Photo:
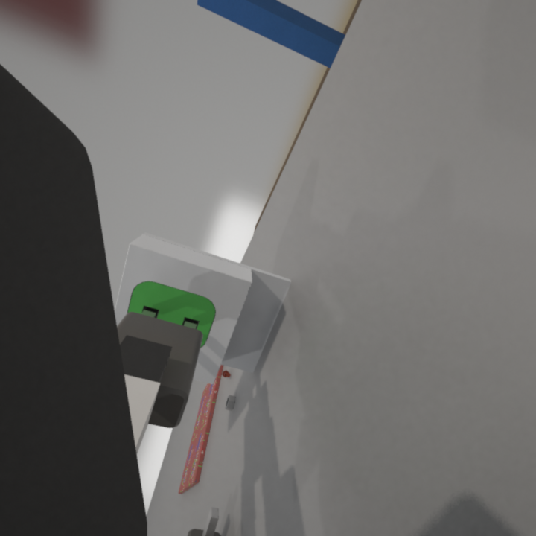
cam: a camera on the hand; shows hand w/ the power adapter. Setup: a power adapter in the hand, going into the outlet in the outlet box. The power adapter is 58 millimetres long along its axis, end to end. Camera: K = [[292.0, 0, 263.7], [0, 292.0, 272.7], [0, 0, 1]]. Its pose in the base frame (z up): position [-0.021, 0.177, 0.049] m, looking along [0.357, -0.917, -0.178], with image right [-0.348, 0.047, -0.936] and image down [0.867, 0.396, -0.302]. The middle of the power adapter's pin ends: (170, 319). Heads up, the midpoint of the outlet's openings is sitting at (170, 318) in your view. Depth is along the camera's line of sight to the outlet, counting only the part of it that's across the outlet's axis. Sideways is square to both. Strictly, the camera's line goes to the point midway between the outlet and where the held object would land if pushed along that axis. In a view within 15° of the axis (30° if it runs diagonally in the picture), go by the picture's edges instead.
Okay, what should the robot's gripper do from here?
It's lined up and straight, so guide it straight in.

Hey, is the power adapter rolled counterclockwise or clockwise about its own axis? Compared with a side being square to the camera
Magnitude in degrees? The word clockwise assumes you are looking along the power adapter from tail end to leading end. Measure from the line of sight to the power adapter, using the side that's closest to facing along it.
Counterclockwise, 8 degrees

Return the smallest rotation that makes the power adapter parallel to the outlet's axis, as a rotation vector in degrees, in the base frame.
[0, 0, 0]

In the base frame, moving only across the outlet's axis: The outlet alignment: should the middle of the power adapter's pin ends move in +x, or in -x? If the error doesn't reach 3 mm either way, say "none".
none

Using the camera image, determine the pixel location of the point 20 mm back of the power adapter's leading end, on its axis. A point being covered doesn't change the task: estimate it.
(160, 341)

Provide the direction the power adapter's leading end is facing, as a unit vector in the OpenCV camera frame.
[-0.07, -0.35, 0.93]

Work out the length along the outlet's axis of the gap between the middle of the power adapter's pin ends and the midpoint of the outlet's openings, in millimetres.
2.1 mm

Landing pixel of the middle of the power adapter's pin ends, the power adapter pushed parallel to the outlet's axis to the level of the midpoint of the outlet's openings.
(170, 318)

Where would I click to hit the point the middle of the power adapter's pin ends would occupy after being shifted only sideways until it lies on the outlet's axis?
(169, 320)

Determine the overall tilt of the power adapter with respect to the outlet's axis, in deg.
0 degrees

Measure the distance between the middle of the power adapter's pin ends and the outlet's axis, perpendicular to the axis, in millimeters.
0.2 mm
